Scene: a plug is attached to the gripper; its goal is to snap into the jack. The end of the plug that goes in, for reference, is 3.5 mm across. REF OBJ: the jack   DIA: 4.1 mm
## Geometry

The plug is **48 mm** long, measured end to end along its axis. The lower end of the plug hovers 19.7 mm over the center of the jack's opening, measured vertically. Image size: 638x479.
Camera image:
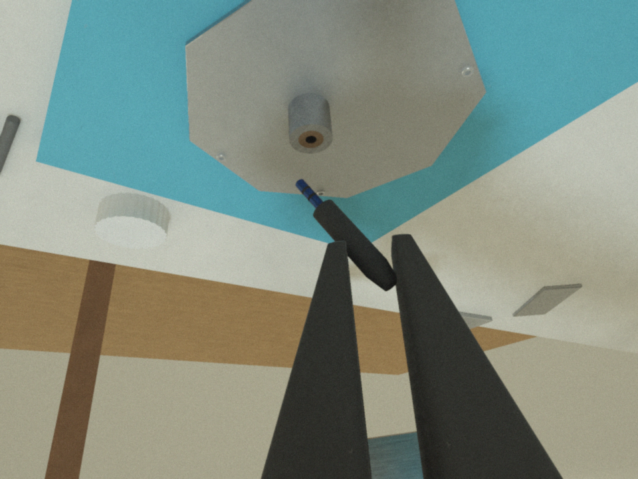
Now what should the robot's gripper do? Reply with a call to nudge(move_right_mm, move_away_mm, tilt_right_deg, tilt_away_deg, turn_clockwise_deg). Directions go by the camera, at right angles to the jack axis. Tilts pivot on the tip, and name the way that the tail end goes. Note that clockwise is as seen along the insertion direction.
nudge(5.2, 1.6, -33, 3, 0)

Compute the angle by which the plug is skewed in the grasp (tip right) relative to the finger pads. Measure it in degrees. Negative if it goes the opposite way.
-33

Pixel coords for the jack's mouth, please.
(310, 139)

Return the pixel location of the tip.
(298, 182)

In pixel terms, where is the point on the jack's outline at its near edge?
(310, 135)

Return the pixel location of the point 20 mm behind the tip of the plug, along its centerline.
(334, 221)

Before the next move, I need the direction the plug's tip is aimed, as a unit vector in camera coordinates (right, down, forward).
[-0.59, -0.69, 0.42]

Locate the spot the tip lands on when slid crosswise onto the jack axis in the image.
(314, 183)

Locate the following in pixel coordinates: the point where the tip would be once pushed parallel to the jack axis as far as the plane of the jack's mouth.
(296, 137)

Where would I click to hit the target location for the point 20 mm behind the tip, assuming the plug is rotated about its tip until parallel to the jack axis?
(301, 233)
